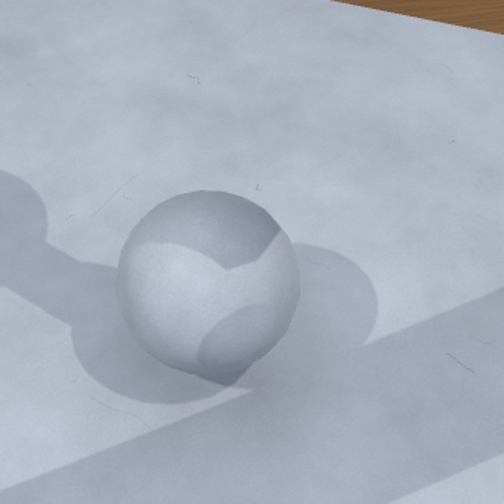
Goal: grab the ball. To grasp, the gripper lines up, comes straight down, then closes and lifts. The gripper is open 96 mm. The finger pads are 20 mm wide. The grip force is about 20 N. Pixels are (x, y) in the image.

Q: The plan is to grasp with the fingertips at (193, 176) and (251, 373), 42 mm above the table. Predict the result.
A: It's held firmly, and lifts cleanly.
